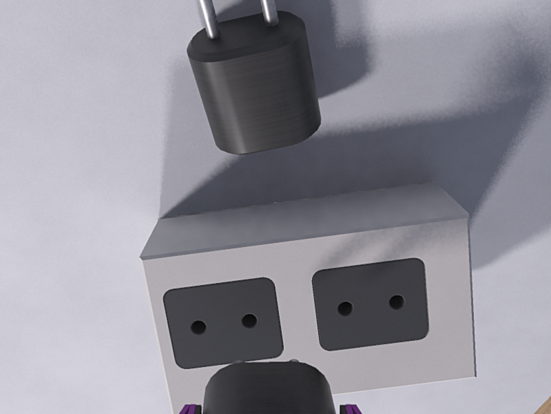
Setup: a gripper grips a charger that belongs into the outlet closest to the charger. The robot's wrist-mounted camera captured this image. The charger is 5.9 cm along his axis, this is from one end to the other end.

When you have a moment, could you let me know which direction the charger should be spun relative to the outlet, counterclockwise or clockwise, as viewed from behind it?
Counterclockwise
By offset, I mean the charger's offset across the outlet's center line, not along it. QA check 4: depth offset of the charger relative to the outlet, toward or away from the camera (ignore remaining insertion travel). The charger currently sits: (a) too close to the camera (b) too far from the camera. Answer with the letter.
b
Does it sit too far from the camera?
Yes.
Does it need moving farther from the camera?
No.
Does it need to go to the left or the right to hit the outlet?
left
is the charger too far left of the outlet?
no
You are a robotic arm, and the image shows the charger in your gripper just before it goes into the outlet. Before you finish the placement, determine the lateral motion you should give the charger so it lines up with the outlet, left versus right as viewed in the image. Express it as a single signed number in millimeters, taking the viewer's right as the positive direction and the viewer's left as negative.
-15.5 mm
